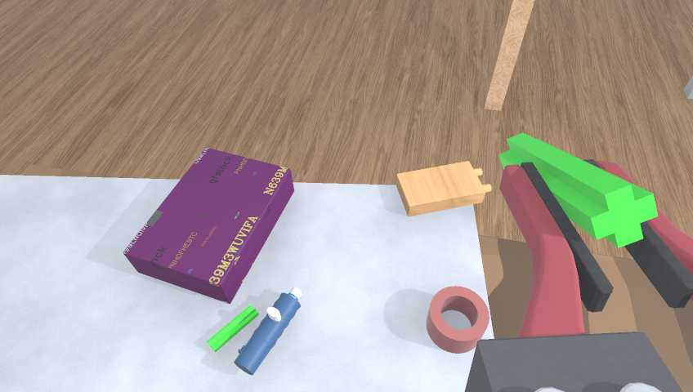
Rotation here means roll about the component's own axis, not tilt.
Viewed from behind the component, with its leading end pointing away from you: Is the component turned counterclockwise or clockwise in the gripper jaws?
counterclockwise
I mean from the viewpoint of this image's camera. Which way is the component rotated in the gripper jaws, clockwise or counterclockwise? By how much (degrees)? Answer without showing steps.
21° counterclockwise
